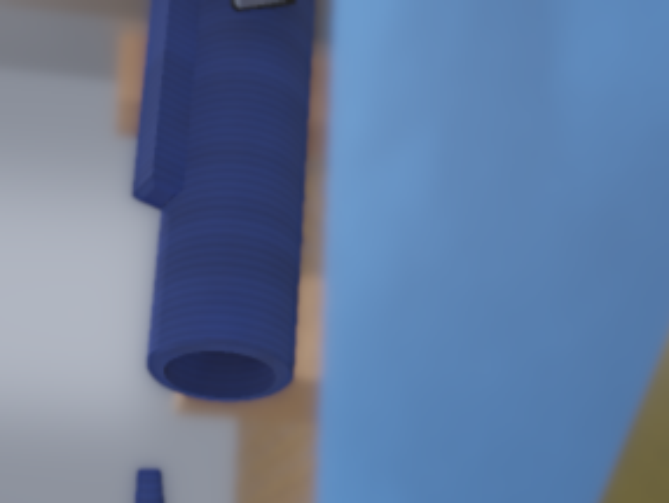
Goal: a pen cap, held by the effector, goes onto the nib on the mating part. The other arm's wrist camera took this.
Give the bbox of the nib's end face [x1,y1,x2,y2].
[135, 466, 162, 471]

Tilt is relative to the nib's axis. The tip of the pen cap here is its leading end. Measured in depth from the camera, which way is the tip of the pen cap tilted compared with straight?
Toward the camera

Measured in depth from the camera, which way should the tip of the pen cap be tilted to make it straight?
Away from the camera

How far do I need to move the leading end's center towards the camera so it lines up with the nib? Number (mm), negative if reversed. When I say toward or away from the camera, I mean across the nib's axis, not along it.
+0.8

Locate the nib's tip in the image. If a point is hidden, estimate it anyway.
(149, 468)

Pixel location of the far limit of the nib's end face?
(149, 466)

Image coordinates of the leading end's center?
(219, 375)

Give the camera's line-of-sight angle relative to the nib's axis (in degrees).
79.3

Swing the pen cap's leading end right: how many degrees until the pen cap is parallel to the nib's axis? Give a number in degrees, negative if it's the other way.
+4.8

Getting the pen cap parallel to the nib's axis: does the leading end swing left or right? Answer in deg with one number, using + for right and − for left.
+4.8

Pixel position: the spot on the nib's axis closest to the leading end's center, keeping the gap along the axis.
(147, 377)

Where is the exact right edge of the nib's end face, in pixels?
(162, 468)

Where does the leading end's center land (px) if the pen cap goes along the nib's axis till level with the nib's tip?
(219, 466)
